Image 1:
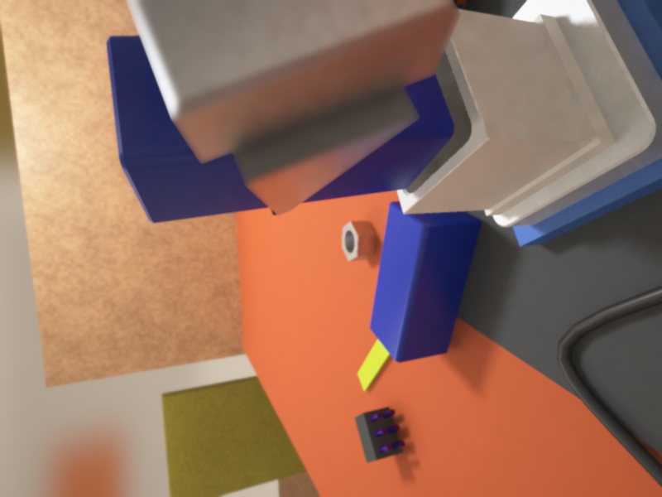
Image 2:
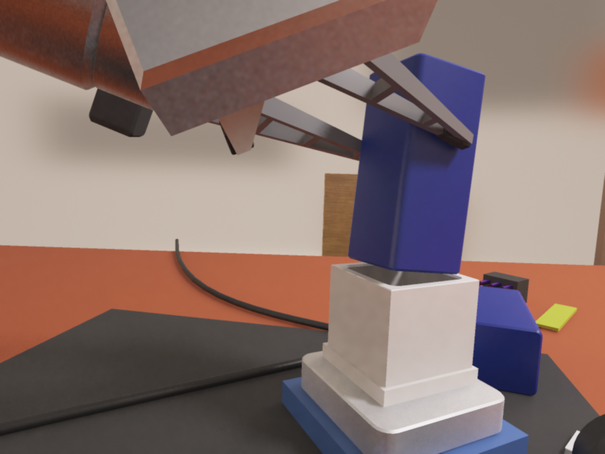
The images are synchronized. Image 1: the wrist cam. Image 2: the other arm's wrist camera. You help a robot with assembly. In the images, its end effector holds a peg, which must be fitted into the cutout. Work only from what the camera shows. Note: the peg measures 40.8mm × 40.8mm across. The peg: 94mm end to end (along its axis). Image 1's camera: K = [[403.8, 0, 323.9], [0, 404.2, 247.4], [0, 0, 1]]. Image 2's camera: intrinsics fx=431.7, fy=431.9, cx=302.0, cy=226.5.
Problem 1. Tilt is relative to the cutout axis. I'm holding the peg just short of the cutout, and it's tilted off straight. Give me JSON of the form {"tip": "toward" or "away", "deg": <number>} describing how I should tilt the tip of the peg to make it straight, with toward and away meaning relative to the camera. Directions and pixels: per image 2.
{"tip": "away", "deg": 6}

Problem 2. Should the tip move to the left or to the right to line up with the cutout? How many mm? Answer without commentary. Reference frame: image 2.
right, 0.2 mm

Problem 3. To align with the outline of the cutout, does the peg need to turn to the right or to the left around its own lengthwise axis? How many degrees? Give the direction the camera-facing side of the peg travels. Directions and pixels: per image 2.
right, 2°

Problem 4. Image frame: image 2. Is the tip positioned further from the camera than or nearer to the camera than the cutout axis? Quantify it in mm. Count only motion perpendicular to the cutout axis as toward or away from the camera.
nearer, 1.4 mm

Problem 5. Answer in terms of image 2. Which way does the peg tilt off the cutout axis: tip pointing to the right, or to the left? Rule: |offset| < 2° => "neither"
left

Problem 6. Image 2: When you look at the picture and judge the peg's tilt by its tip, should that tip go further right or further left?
The tip should go further right.
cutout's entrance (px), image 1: (419, 120)
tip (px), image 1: (412, 116)
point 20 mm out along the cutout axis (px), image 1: (370, 118)
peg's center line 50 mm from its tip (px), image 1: (275, 127)
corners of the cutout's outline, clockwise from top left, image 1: (435, 29), (472, 134), (405, 197), (381, 110)
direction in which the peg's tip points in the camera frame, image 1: [0.95, -0.16, 0.27]
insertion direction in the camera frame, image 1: [0.93, -0.07, 0.36]
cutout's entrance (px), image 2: (401, 271)
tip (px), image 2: (401, 265)
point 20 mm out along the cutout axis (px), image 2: (403, 231)
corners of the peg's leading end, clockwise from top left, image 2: (347, 257), (407, 261), (459, 274), (392, 270)
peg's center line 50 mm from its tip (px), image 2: (413, 164)
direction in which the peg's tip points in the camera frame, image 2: [-0.12, 0.99, 0.04]
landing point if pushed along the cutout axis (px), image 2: (400, 272)
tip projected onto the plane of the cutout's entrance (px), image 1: (420, 116)
